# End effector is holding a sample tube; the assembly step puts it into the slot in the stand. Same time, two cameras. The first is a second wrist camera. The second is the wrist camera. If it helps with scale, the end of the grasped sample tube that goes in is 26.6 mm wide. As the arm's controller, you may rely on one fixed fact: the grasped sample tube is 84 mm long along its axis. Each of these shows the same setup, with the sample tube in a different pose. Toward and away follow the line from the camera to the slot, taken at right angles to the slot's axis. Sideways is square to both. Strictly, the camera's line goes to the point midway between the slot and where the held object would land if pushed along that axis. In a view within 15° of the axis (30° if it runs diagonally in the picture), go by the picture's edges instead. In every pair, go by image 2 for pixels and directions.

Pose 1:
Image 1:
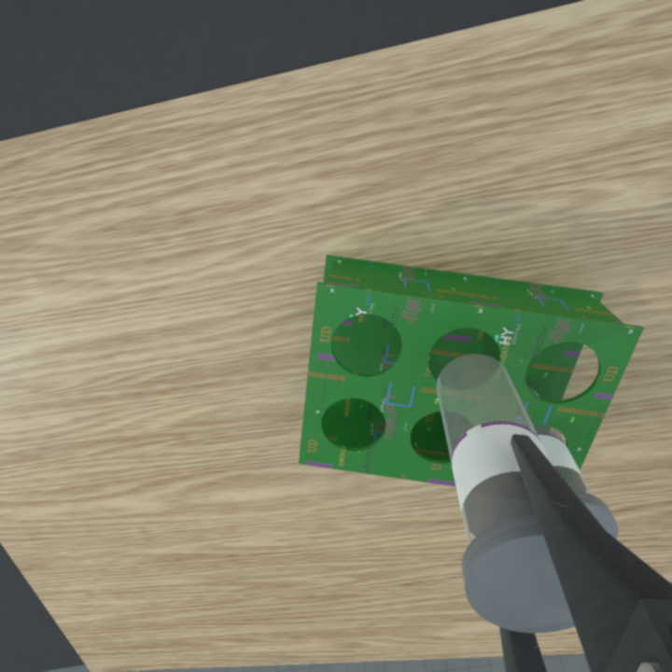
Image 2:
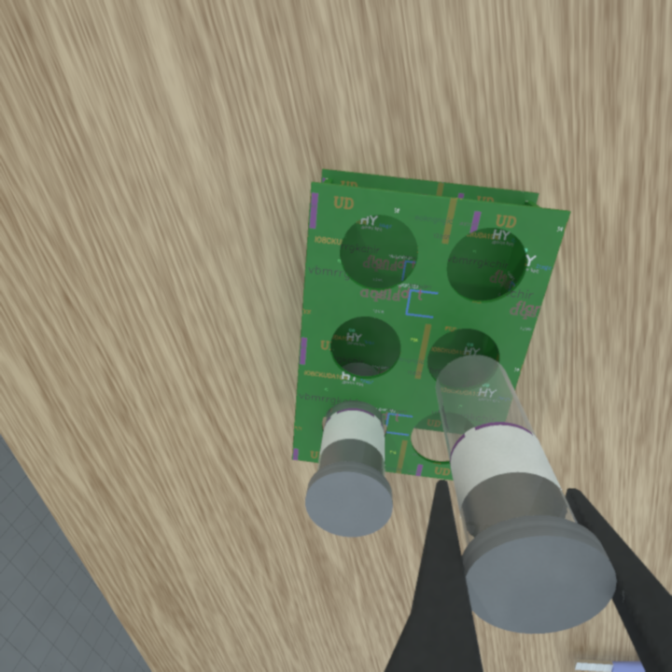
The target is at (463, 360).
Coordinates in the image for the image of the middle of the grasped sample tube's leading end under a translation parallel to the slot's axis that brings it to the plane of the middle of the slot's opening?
(463, 360)
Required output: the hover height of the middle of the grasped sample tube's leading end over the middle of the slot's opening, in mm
18.7 mm

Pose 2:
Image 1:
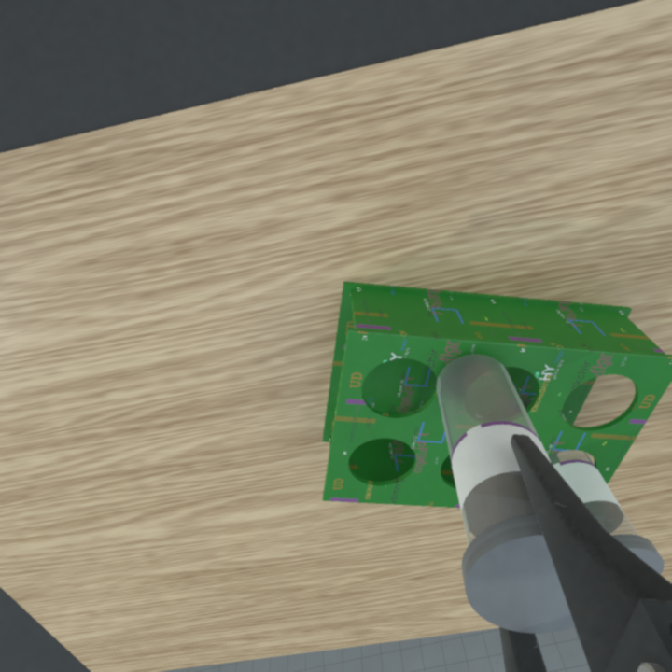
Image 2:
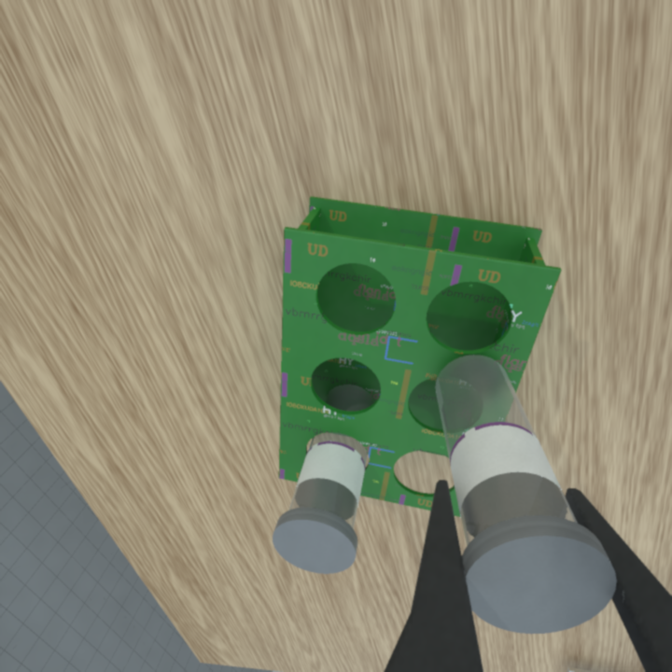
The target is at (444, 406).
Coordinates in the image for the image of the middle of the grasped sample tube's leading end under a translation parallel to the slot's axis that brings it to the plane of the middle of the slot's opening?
(470, 381)
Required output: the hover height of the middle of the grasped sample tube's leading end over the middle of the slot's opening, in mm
2.4 mm

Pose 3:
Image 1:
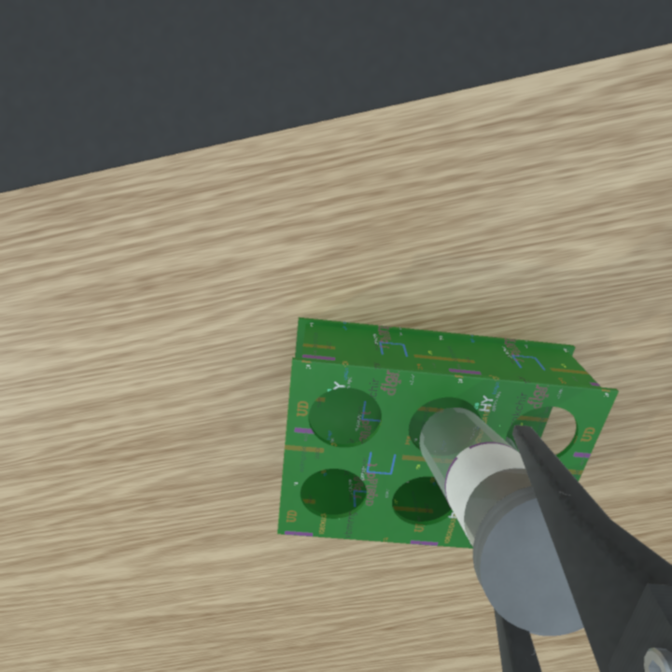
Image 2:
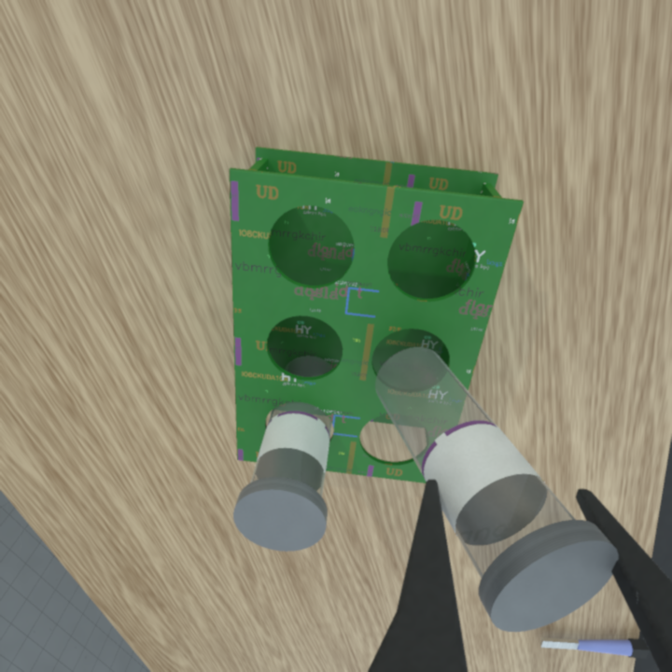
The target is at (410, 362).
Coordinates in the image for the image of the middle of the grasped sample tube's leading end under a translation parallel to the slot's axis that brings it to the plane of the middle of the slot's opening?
(407, 366)
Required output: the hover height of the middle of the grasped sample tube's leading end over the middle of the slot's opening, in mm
6.7 mm

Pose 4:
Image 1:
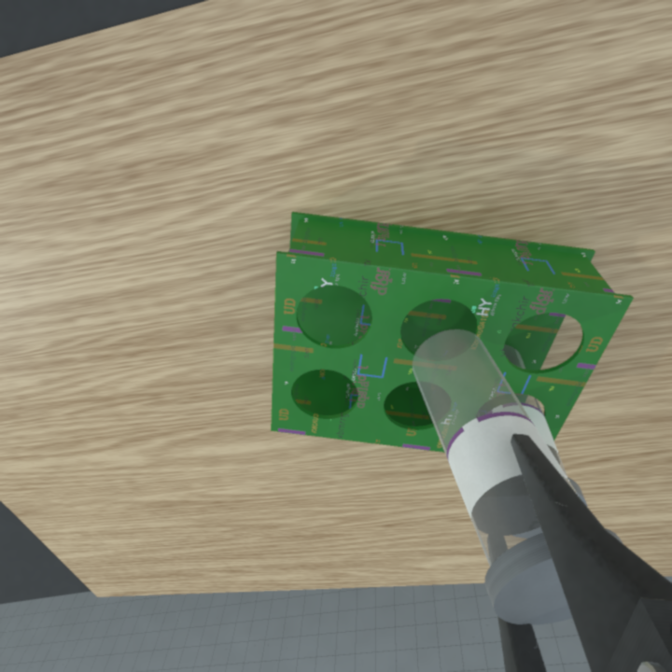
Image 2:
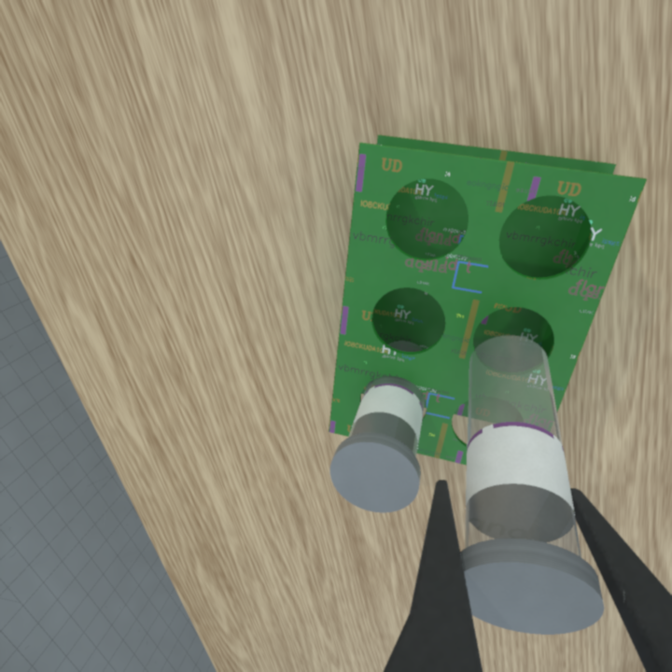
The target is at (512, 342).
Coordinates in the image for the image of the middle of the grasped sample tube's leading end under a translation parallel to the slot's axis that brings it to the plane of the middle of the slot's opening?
(505, 346)
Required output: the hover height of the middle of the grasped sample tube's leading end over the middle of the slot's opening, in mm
13.3 mm

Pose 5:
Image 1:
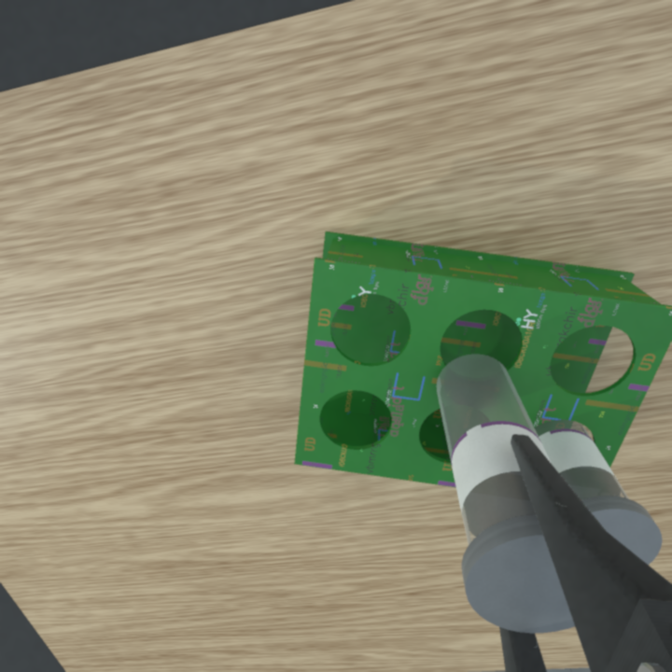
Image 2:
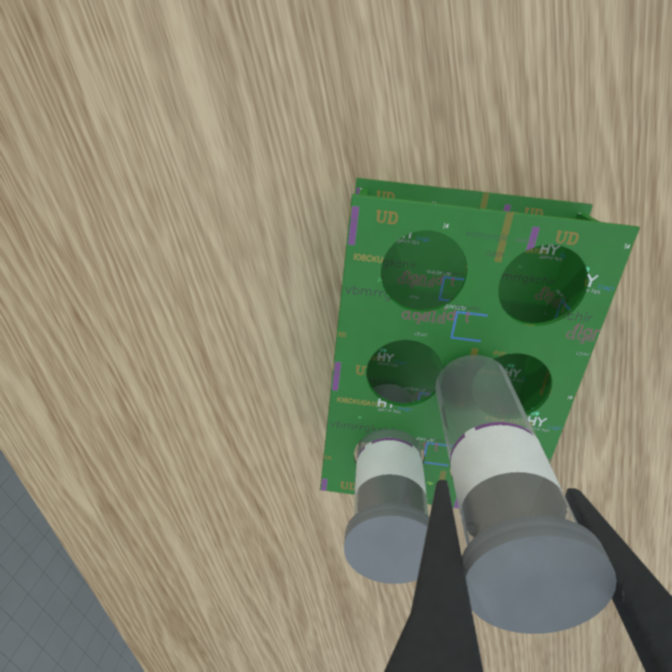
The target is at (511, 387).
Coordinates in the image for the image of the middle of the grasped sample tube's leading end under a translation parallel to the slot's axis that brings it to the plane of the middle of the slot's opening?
(470, 383)
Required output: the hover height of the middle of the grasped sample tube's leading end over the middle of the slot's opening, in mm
1.2 mm
